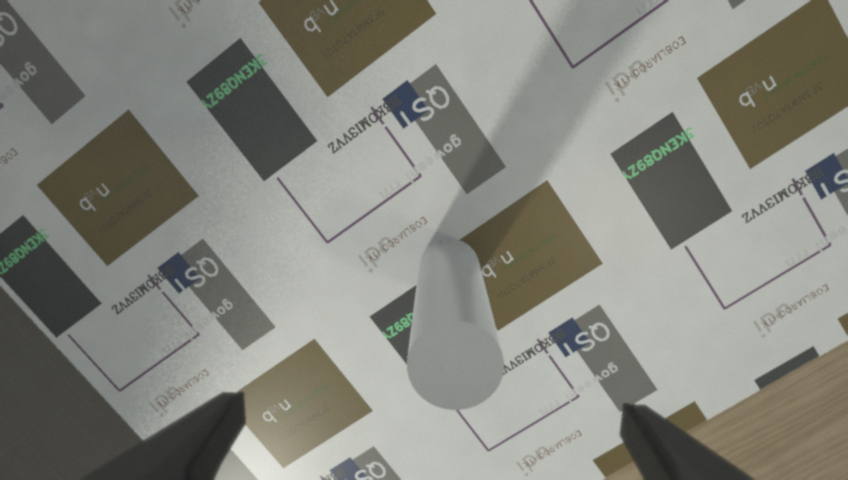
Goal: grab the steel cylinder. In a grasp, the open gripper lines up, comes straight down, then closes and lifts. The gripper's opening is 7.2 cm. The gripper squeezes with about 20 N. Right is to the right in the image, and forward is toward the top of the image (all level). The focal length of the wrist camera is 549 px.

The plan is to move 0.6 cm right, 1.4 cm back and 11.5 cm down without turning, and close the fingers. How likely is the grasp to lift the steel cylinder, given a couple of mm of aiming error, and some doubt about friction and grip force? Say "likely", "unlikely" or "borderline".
borderline

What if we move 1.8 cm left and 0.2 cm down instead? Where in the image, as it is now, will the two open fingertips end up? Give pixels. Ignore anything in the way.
(160, 400) and (525, 411)
